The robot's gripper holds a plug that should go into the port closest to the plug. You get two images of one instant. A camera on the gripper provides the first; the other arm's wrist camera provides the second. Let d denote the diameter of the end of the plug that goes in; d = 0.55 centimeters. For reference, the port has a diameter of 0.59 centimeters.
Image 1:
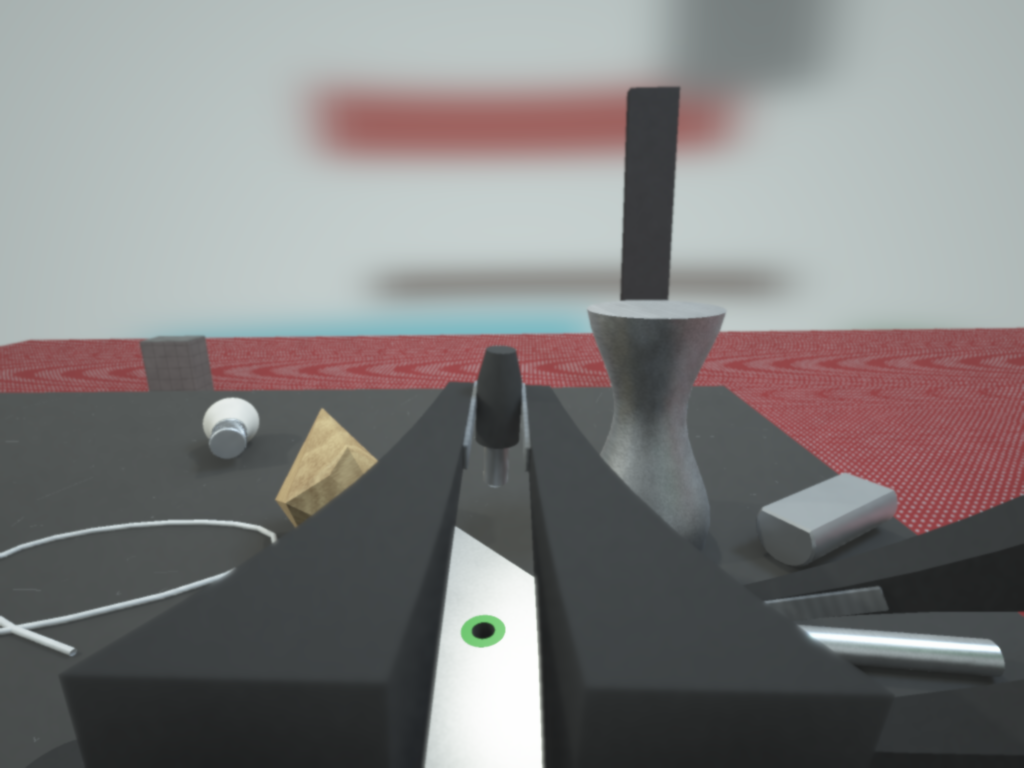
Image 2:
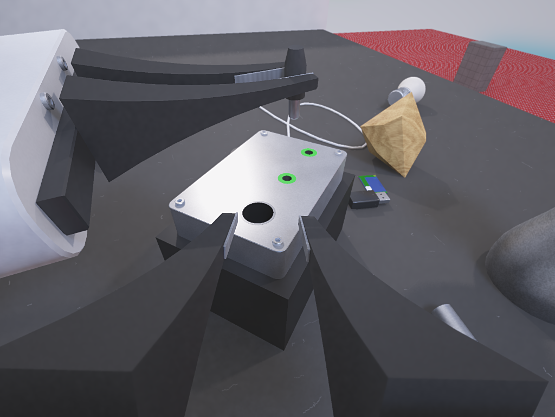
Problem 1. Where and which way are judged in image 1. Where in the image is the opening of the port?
[483, 630]
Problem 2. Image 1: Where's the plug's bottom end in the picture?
[495, 482]
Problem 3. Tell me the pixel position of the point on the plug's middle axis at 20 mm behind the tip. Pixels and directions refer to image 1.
[498, 401]
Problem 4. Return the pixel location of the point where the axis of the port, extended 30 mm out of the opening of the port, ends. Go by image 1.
[479, 520]
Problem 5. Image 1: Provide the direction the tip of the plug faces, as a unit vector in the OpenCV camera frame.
[-0.05, 0.95, 0.31]
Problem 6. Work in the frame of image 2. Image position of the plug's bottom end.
[294, 117]
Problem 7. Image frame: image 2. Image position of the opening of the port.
[286, 178]
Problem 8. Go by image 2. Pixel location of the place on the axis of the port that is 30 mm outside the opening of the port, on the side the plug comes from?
[289, 131]
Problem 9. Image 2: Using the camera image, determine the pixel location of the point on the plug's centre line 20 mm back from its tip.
[295, 75]
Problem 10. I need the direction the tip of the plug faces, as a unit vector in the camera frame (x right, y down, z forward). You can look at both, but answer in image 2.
[0.02, 0.69, 0.72]
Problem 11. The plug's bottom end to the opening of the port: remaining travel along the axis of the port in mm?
39 mm
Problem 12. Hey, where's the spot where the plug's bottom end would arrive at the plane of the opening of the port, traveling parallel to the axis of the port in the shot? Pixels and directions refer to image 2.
[290, 181]
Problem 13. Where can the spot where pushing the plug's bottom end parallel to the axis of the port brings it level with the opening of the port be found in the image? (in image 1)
[499, 629]
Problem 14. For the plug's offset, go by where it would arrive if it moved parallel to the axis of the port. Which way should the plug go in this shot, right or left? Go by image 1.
It should go left.
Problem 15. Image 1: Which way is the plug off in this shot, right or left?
It's off to the right.
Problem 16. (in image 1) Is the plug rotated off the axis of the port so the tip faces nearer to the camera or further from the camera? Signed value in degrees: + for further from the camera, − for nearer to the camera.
4
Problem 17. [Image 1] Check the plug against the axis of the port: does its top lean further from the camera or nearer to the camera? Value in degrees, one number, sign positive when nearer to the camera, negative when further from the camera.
4
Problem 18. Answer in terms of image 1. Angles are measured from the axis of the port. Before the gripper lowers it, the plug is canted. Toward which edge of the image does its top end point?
Right
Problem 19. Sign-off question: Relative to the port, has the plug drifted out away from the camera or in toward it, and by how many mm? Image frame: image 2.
In toward the camera, 4 mm
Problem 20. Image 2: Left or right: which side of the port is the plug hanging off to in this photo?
right
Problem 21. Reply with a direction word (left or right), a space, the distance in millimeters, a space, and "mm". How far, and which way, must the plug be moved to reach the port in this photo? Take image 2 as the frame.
left 2 mm
